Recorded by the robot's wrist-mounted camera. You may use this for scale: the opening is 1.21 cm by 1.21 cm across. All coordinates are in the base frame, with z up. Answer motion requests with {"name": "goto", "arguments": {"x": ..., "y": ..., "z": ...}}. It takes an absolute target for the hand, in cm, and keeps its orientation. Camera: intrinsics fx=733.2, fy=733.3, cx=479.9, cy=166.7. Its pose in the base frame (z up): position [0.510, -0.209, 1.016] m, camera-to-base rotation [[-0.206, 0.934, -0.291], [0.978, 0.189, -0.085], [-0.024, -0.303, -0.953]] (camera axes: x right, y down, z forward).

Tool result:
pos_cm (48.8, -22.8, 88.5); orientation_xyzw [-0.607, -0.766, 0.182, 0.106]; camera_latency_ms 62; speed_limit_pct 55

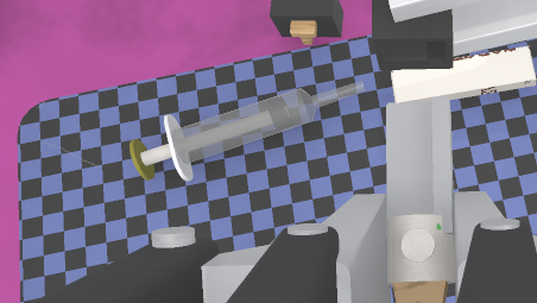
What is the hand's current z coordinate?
88.5
